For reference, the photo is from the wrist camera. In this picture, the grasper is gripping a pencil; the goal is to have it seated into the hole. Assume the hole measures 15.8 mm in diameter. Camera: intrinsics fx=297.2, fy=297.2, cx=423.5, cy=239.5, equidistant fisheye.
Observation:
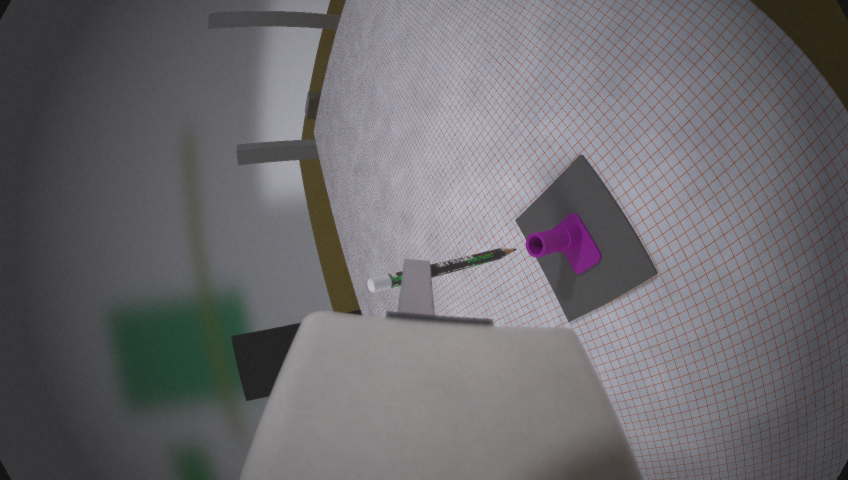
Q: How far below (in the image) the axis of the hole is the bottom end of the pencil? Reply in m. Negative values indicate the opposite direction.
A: -0.0007
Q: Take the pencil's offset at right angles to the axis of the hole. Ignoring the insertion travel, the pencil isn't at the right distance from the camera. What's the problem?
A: It's too close to the camera.
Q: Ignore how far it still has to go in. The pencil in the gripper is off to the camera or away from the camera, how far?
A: To the camera, 1.8 mm.
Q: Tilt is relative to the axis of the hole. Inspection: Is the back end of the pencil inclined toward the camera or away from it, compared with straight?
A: The back end is inclined 2.3° toward the camera.
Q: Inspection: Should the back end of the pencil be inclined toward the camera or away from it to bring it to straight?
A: The back end should be inclined 2.3° away from the camera.
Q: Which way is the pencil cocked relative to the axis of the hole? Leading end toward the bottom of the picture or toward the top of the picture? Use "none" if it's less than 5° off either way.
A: none
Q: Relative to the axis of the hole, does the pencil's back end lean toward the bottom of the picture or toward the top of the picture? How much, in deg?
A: Down, 0.9°
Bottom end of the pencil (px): (516, 249)
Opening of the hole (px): (535, 245)
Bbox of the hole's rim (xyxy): [527, 236, 542, 254]
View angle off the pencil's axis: 39.9°
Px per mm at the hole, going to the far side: 0.9
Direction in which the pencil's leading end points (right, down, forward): [0.83, -0.14, 0.54]
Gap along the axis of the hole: 0.0264 m
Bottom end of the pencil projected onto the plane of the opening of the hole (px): (536, 244)
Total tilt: 2.5°
